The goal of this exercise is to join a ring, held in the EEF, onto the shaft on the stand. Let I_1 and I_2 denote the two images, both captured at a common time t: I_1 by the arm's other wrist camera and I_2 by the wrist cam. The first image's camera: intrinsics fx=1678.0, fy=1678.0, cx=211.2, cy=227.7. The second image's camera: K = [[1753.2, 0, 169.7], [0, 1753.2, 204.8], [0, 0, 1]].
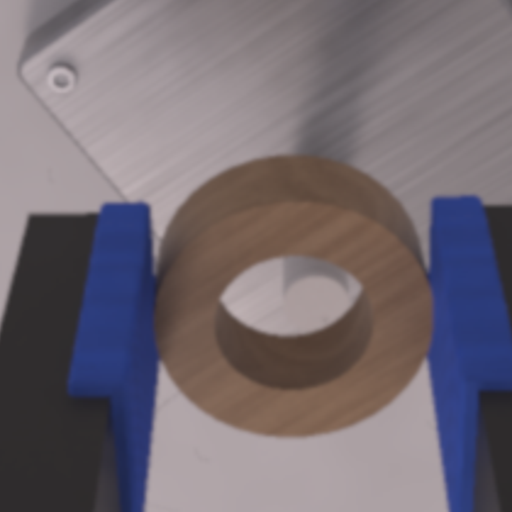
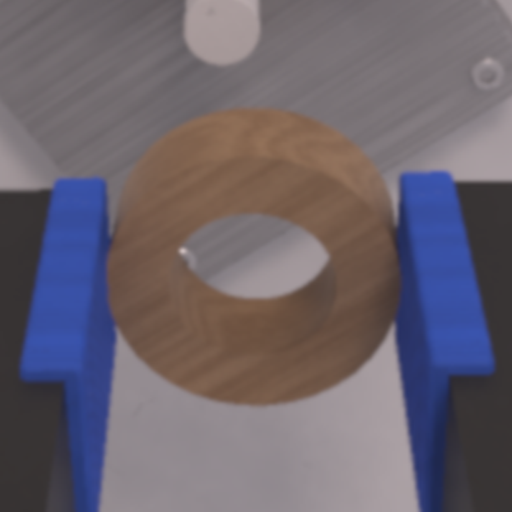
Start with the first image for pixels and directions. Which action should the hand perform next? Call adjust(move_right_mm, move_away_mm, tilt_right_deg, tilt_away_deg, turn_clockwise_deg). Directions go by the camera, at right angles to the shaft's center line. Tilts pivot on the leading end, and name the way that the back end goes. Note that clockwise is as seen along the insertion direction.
adjust(3.2, 16.1, -2, 0, 0)
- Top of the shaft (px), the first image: (316, 304)
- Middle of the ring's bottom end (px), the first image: (289, 271)
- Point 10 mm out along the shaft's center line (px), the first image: (318, 347)
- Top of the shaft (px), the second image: (221, 30)
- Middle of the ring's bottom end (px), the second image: (255, 231)
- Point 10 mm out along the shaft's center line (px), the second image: (221, 68)
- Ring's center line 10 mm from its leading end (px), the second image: (252, 280)
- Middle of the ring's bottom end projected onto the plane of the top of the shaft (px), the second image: (253, 153)
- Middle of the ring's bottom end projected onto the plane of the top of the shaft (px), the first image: (288, 196)
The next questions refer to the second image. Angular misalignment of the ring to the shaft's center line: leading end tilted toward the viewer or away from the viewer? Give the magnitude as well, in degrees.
0°
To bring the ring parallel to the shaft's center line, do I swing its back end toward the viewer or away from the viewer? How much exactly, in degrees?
0°
